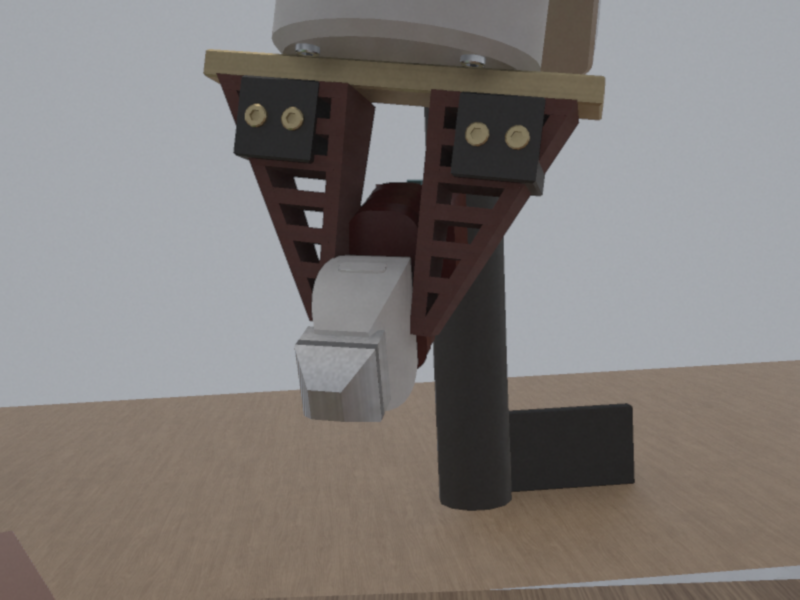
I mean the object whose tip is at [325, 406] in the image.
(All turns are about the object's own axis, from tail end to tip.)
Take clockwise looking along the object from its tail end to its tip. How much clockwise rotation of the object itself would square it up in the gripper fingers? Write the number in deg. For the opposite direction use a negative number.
-5

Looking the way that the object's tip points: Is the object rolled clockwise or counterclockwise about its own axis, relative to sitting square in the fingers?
clockwise

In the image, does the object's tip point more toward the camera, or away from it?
toward

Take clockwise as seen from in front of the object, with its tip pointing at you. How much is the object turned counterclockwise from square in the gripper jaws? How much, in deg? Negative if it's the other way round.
+5
